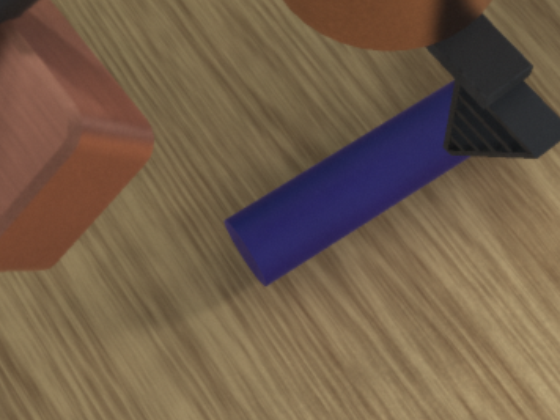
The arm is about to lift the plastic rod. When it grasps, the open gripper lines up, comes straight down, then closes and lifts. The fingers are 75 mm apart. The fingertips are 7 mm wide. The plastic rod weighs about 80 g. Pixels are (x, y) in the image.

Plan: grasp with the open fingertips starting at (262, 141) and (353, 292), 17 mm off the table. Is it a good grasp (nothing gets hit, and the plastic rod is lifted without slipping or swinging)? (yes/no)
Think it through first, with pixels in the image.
Way in: clear.
The fingers overlap it by 14 mm from their tips.
Width at the pads: 31 mm
Once gripped, the pads press on it about 5° from head-on.
Weight: about 80 g
Center of mass: (365, 178), 29 mm horizontally from the middle of where it's gripped
The pads can hold that.
Answer: yes
